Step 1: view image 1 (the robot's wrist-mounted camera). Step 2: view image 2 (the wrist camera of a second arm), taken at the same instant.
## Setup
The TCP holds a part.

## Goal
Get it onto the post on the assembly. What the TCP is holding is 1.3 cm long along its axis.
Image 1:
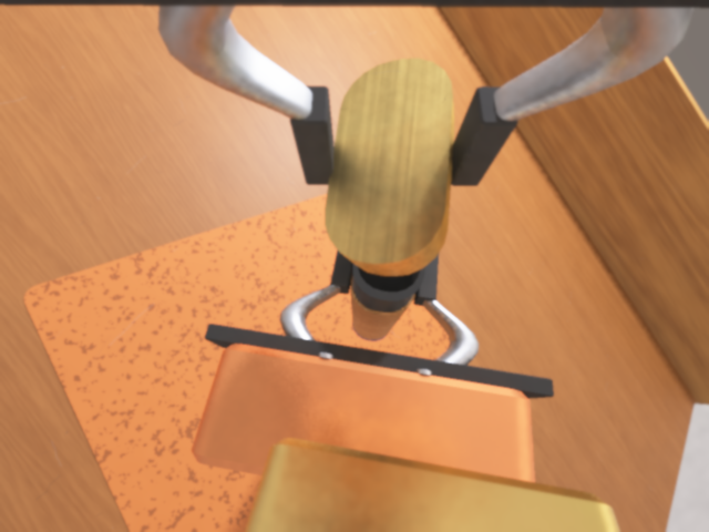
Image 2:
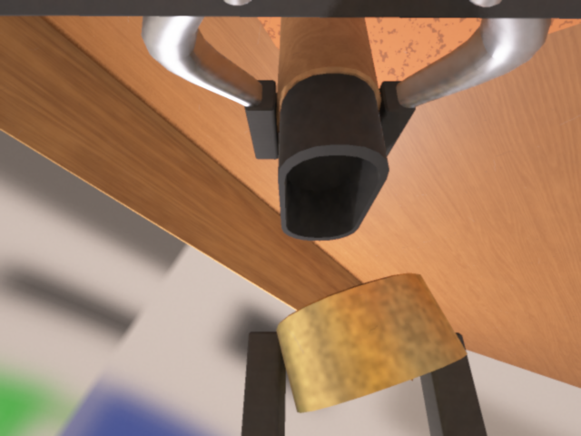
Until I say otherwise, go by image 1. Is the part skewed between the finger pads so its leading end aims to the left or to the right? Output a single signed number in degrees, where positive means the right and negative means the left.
18.0
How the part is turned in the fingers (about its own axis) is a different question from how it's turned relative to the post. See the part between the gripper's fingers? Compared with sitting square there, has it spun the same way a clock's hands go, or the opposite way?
It has spun the same way as a clock's hands, by 6.8°.
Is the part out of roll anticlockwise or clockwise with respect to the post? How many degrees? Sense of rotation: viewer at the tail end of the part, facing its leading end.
anticlockwise, 1.0°
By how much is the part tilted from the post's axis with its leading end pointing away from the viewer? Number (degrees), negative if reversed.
8.3
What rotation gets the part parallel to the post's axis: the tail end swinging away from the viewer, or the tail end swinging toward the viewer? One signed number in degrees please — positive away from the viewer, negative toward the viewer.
8.3
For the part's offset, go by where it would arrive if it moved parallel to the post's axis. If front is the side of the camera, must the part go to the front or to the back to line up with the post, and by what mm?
To the front, 1.6 mm.
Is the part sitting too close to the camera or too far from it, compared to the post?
Too far
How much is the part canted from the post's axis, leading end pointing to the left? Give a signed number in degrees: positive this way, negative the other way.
-16.5
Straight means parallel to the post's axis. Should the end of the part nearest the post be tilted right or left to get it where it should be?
left
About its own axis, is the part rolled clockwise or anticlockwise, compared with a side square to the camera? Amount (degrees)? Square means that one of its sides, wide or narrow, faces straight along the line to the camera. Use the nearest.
clockwise, 24.0°
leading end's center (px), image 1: (397, 180)
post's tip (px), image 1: (393, 231)
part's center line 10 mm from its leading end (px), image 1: (389, 160)
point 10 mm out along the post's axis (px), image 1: (396, 219)
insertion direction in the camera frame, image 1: [0.00, 0.32, 0.95]
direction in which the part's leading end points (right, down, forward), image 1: [0.31, 0.24, 0.92]
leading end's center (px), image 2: (339, 320)
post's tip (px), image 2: (324, 207)
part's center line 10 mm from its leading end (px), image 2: (356, 366)
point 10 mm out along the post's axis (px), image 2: (326, 241)
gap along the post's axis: 29.2 mm
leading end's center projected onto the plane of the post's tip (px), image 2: (332, 210)
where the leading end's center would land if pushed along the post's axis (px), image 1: (387, 226)
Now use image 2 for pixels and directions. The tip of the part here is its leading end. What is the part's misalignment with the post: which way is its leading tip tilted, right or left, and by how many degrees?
Left, 18.0 degrees
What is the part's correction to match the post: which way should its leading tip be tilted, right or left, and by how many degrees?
Right, 18.0 degrees
